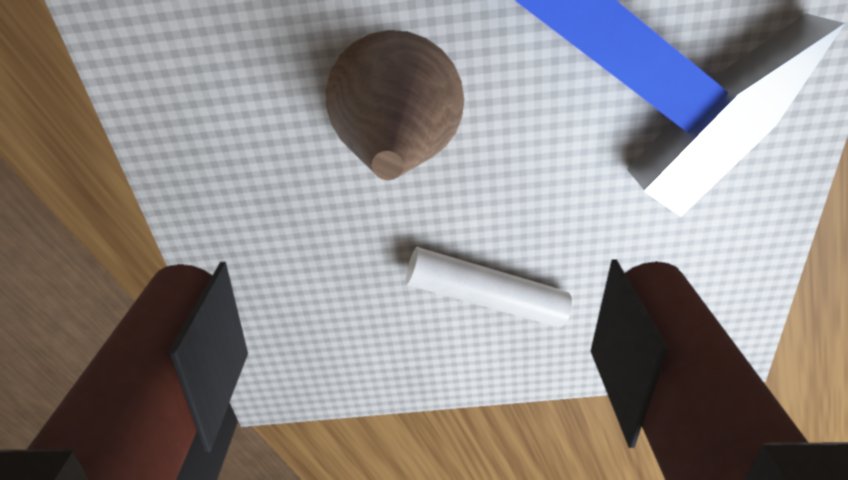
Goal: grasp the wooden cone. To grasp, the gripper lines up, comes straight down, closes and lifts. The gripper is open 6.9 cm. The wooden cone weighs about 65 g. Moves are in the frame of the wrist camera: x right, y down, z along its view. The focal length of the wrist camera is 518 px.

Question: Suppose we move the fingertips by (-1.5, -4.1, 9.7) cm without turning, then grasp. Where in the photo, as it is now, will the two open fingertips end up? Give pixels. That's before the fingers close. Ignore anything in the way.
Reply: (290, 165) and (472, 164)

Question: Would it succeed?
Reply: Yes.
